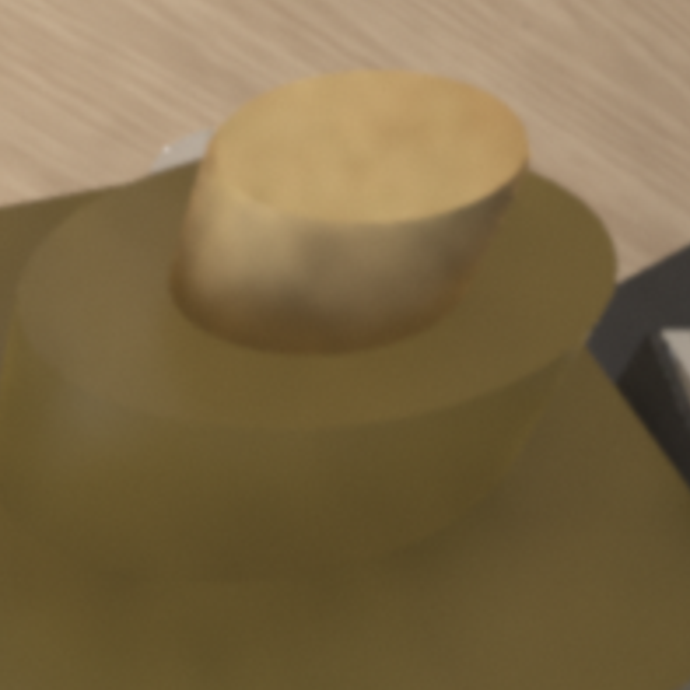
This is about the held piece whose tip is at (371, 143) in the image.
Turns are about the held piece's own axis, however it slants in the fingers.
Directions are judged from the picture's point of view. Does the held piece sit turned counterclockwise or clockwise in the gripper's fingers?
counterclockwise
